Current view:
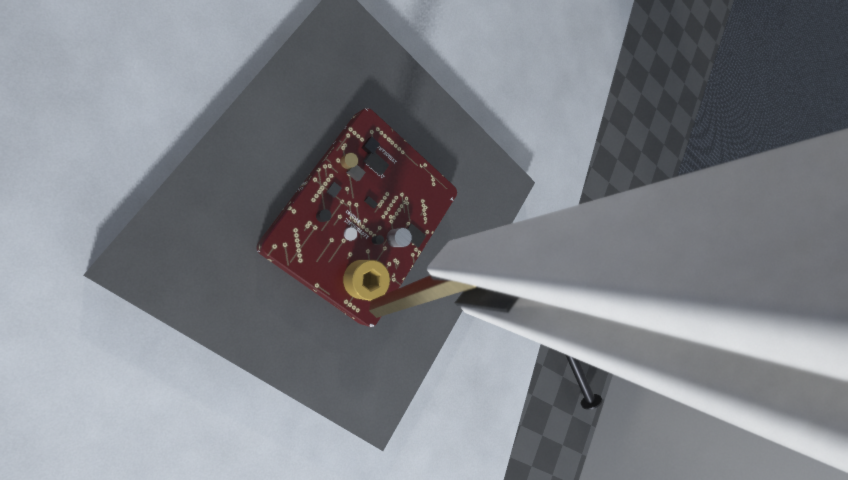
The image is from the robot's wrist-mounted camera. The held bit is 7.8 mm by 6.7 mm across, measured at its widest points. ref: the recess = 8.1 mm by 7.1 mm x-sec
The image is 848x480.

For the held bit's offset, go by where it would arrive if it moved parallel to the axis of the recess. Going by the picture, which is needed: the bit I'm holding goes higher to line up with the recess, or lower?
higher
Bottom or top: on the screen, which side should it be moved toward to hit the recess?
top
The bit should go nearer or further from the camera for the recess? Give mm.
Further, 3 mm.
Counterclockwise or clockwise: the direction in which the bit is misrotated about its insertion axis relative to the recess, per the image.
clockwise
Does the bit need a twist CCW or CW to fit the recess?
It needs a 9° twist CCW.
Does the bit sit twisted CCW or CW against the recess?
It sits twisted 9° CW.
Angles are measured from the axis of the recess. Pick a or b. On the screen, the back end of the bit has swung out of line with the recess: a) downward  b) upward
b
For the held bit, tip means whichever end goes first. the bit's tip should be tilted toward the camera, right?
yes
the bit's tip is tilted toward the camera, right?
no
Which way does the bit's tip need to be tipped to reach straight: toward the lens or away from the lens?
Toward the lens, by 8°.
